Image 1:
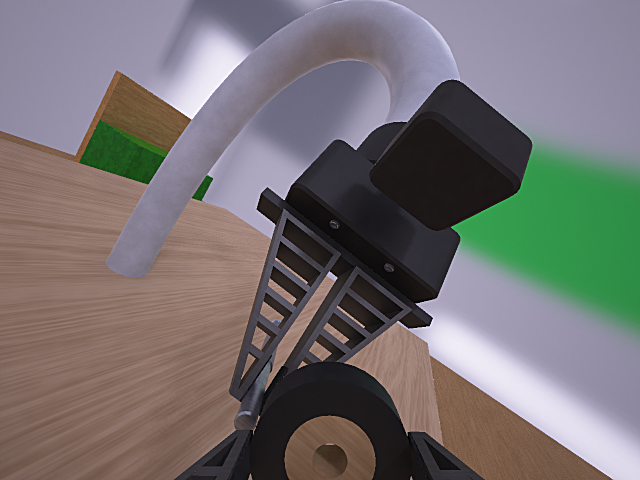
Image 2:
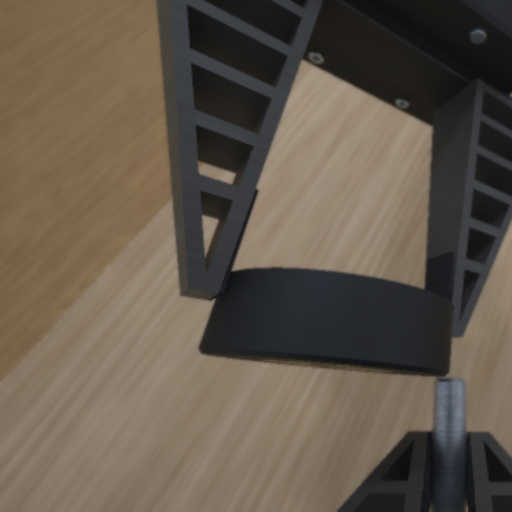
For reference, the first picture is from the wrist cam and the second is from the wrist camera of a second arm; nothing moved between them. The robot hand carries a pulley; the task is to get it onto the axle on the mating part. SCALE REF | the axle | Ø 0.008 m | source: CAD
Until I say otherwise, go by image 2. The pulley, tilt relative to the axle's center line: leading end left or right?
left

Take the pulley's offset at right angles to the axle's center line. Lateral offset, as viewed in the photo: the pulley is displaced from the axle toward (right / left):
Left

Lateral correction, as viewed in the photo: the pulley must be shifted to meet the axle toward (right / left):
Right

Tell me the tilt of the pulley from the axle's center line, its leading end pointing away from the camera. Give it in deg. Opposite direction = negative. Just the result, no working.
-5

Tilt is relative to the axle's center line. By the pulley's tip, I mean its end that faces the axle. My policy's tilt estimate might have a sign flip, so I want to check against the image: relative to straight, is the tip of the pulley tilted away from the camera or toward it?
The tip is tilted toward the camera.

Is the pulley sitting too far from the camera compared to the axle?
No
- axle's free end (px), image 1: (244, 423)
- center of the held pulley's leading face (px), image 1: (329, 430)
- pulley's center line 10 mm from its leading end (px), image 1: (329, 451)
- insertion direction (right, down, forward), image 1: [-0.06, 0.03, 1.00]
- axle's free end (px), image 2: (450, 377)
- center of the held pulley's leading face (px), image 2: (330, 366)
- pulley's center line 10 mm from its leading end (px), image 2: (340, 315)
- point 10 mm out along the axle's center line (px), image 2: (450, 333)
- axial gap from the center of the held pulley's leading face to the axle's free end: 0.0026 m
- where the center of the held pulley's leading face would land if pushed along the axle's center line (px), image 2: (328, 380)
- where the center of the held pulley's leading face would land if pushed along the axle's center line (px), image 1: (329, 425)
